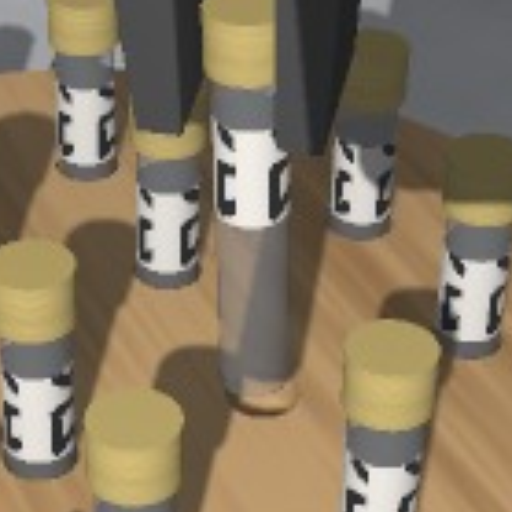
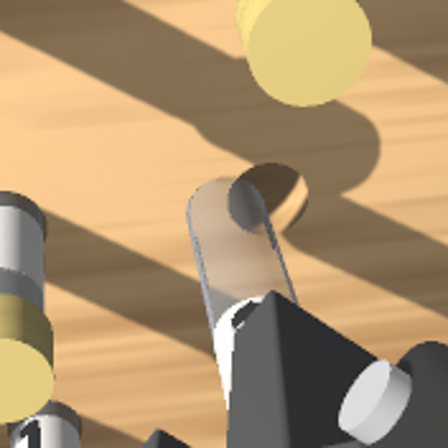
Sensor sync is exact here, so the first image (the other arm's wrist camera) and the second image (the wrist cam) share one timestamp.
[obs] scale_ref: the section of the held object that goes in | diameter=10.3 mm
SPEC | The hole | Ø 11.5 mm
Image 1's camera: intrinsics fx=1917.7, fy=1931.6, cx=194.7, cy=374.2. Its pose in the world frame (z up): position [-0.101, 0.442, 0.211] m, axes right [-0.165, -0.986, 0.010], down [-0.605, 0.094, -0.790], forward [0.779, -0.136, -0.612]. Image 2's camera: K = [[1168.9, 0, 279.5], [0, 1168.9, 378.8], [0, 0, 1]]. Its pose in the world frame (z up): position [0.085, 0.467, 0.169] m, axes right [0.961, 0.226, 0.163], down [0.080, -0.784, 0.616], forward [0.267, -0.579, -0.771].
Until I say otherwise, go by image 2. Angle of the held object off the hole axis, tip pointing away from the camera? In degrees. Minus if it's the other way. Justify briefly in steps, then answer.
Tip at (224, 209)
20 mm back along its center line: (247, 289)
If it were straight, that would be at (246, 296)
The difference has a component of 5.6 px towards the camera
At about 7.07 px/mm, that's 5.6 / 7.07 = 0.8 mm
Its tail end leans asin(0.8 / 20) = 2° that way, so its tip points away from the camera
So: +2
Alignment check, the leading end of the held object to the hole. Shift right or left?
Right
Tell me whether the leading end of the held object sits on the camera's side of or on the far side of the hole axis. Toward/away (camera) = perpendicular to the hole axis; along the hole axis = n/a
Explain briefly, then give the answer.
Image 2: tip at (224, 209), hole at (268, 200)
Image 1: tip at (254, 377), hole at (262, 394)
Let g be the gap along the axis, d the offset away from image 2's camera, and s the offset to the right in image 2
s ≈ -5.9 mm
In image 2 it looks -0.5 mm out along the axis: 0.52 g + 0.86 d + 0.03 s = -0.5
In image 1 it looks 2.3 mm out along the axis: 0.78 g + 0.39 d + 0.49 s = 2.3
Solving: g = 9.8 mm, d = -6.3 mm
So: Camera's side
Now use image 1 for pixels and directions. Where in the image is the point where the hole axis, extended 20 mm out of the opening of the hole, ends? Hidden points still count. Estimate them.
(266, 286)
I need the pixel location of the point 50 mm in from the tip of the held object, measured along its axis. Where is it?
(250, 76)
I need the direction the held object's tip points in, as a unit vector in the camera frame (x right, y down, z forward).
[0.03, 0.78, 0.62]
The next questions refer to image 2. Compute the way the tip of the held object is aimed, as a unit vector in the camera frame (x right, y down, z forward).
[-0.17, -0.58, 0.80]
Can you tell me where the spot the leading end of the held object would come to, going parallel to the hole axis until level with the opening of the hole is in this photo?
(215, 173)
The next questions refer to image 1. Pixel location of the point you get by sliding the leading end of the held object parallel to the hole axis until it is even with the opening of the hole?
(252, 429)
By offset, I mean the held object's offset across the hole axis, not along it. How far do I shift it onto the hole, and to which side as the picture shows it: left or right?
1.2 mm to the right
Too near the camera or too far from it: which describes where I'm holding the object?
Too near the camera.
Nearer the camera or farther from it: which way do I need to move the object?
Farther from it.
